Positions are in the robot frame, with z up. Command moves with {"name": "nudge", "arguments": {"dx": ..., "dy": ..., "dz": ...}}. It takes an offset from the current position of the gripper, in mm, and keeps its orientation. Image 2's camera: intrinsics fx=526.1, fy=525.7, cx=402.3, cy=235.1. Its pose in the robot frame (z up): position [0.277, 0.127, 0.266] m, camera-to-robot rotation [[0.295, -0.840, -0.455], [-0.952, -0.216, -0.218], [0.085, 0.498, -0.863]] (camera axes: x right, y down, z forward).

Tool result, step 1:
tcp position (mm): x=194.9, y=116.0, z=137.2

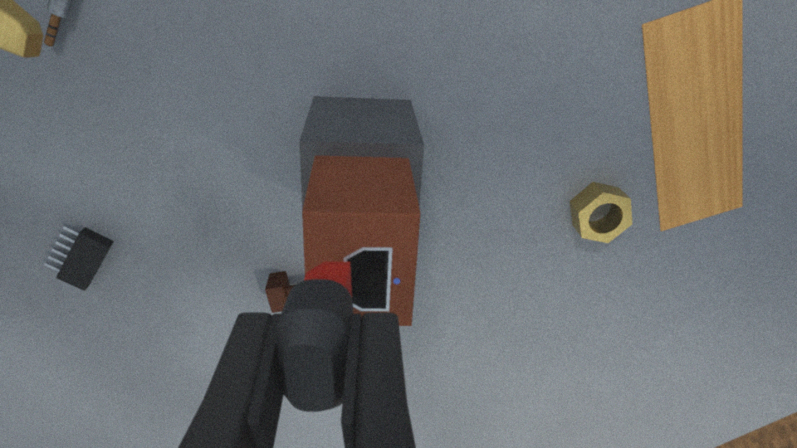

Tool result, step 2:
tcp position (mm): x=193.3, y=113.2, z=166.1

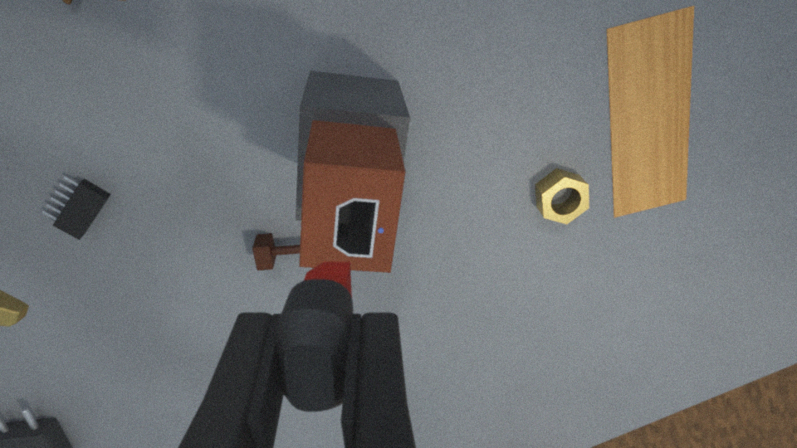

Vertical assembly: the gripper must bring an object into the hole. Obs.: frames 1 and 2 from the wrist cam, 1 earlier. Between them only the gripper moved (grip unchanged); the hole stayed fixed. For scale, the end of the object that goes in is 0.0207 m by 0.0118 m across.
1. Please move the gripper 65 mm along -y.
{"name": "nudge", "arguments": {"dx": 0.0, "dy": -65.0, "dz": 0.0}}
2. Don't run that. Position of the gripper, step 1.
x=194.9, y=116.0, z=137.2
